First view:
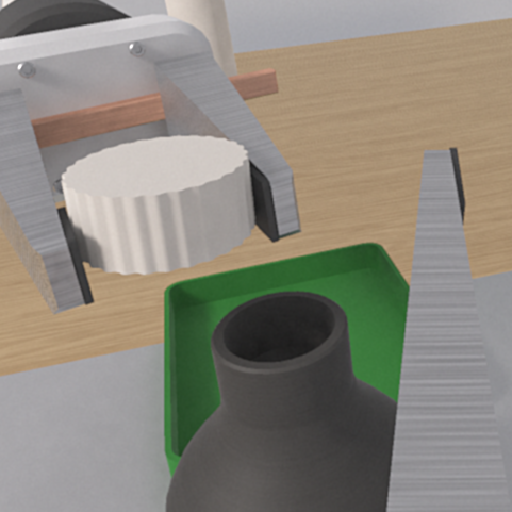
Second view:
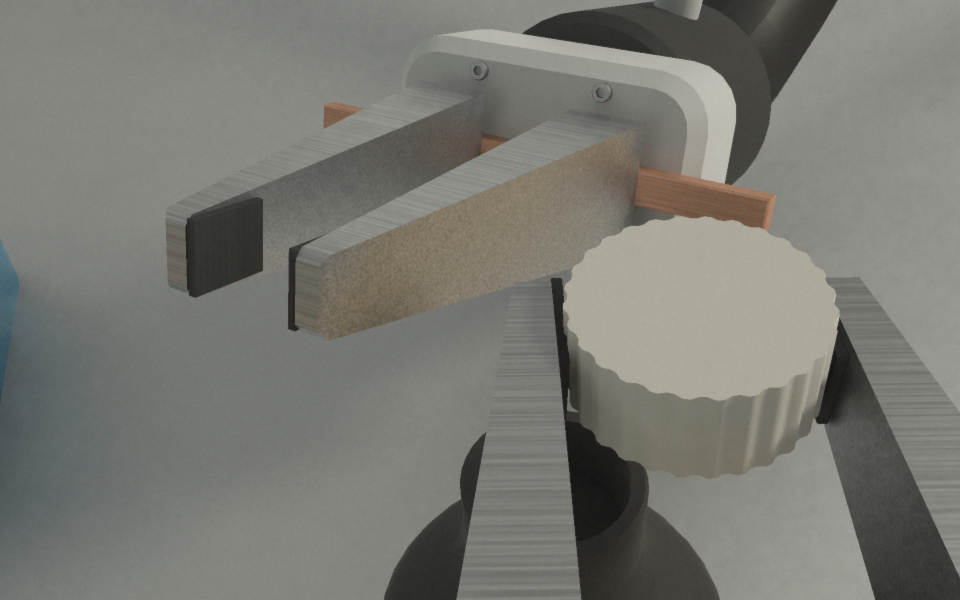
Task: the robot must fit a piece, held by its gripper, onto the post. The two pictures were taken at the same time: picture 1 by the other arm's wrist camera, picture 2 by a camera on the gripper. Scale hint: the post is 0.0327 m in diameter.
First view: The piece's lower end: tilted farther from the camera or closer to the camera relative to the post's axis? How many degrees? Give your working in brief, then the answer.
If it were straight, the piece would be seen about 66° from end-on
It's seen about 66° from end-on
Its back end leans 66 - 66 = 0°
So: 0°
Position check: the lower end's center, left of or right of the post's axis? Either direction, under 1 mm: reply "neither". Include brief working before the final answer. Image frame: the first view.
Lower end at (168, 231), post at (279, 326)
Gap along the axis ≈ 29.7 mm
Pushed straight on, it lands at (192, 345)
Its miss has a component of 89.1 px left
Scale that way ≈ 4.37 px/mm
Offset = 89.1 / 4.37 = 20.4 mm
So: Left
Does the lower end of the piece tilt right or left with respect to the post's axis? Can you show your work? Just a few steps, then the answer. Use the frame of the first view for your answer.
Lower end at (168, 231)
10 mm back along its center line: (161, 188)
If it were straight, that would be at (159, 189)
The difference has a component of 2.1 px right
At about 4.95 px/mm, that's 2.1 / 4.95 = 0.4 mm
Its back end leans asin(0.4 / 10) = 2° that way, so its lower end points left
So: Left
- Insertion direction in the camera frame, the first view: [0.08, 0.93, 0.36]
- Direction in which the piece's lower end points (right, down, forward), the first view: [0.04, 0.94, 0.34]
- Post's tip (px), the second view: (553, 478)
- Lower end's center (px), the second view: (691, 377)
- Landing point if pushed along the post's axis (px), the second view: (672, 498)
